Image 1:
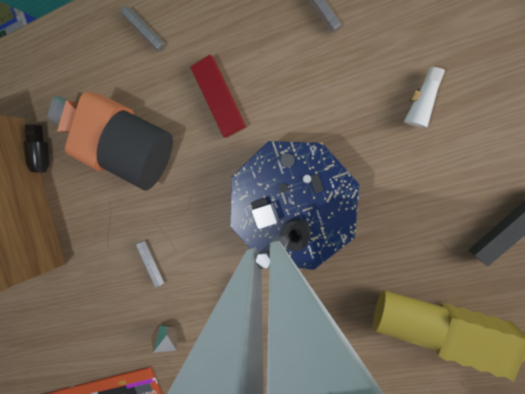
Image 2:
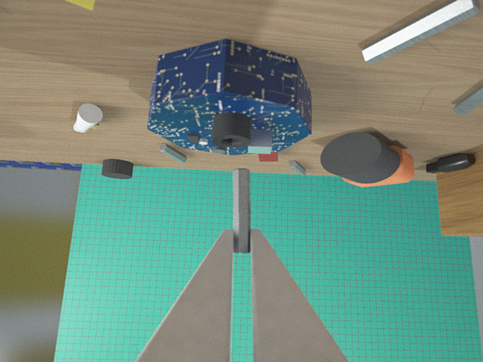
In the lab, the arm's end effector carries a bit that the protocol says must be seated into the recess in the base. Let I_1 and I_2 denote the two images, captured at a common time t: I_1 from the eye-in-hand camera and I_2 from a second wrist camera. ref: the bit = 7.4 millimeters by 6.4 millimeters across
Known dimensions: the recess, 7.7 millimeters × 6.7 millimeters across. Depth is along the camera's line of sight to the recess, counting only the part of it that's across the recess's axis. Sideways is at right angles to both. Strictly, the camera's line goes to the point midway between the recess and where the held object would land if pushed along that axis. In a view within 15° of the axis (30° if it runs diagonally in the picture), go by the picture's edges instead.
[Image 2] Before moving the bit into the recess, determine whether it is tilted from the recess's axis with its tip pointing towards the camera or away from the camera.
towards

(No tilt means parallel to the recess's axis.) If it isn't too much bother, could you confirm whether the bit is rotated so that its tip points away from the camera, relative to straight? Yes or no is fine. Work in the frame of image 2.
No

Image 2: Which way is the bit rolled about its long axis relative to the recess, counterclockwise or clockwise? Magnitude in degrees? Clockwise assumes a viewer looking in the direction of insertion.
counterclockwise, 20°

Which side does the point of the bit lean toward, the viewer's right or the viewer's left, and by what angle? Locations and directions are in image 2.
The viewer's left, 3°

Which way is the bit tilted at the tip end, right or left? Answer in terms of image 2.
Left

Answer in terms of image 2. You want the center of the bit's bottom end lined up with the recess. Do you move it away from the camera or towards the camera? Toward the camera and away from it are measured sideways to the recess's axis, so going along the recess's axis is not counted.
towards
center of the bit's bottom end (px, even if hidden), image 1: [281, 241]
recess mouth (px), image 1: [294, 236]
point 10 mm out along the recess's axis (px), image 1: [292, 241]
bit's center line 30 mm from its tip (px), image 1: [266, 258]
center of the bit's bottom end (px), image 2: [241, 169]
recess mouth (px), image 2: [231, 141]
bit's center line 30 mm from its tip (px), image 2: [242, 241]
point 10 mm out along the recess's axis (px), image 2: [230, 164]
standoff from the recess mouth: 11 mm
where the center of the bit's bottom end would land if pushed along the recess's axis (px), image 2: [242, 143]
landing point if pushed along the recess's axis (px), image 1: [285, 235]
